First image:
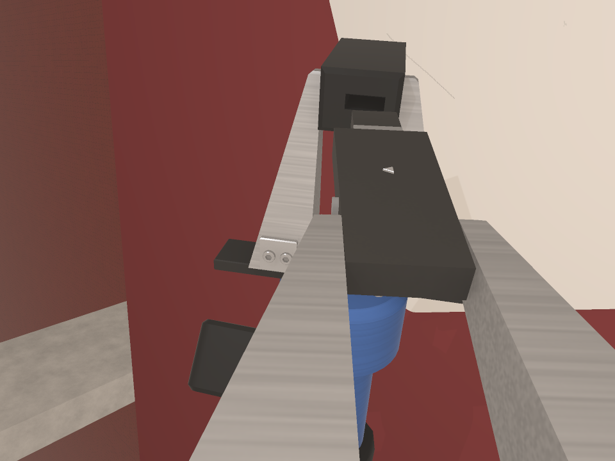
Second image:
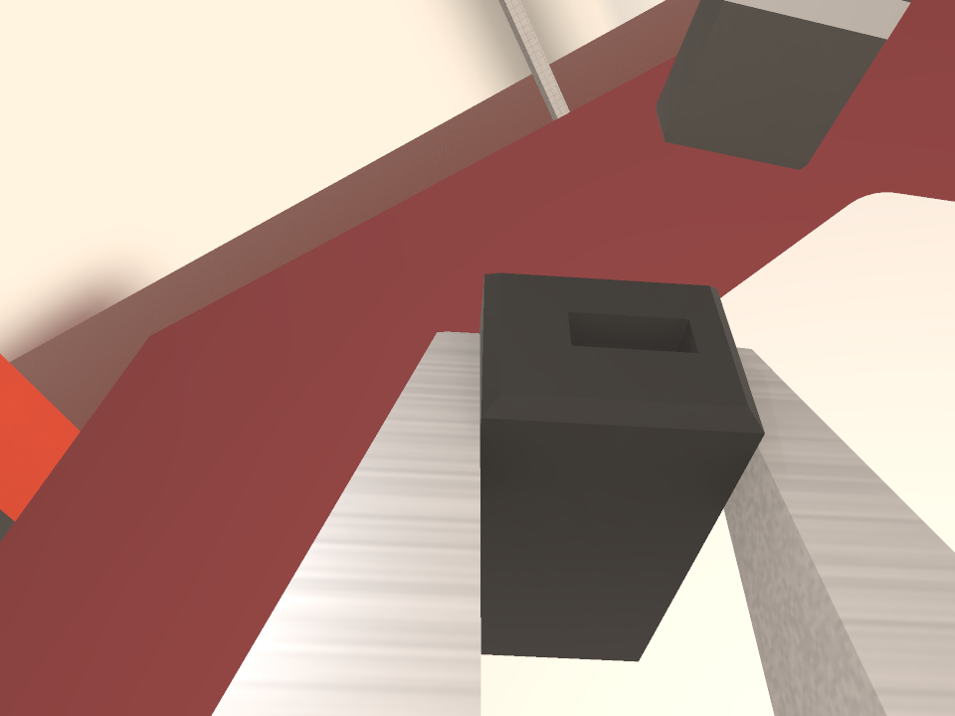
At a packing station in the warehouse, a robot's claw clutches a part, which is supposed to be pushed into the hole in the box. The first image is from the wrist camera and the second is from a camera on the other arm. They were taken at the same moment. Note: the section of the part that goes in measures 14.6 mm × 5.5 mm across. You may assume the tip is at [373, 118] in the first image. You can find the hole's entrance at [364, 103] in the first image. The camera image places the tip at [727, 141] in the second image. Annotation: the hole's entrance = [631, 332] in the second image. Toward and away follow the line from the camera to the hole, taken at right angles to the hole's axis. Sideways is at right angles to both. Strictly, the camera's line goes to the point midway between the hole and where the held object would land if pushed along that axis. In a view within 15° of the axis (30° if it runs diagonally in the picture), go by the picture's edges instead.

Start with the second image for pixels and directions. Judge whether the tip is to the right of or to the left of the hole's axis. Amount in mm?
Right, 4 mm
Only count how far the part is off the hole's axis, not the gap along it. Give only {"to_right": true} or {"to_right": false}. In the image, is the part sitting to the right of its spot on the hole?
{"to_right": true}
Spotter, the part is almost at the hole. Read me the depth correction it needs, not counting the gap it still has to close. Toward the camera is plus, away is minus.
+4 mm
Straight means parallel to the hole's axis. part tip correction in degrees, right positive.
9
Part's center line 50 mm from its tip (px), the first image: [389, 194]
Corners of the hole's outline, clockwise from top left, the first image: [345, 93], [385, 97], [383, 112], [344, 109]
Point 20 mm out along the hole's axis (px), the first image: [360, 119]
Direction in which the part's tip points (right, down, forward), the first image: [0.04, -0.57, 0.82]
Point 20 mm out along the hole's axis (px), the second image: [674, 187]
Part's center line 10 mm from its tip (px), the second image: [779, 42]
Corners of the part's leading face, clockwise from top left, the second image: [656, 113], [785, 140], [799, 169], [664, 141]
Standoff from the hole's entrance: 24 mm
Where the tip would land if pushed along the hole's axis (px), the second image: [666, 321]
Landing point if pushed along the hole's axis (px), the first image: [377, 98]
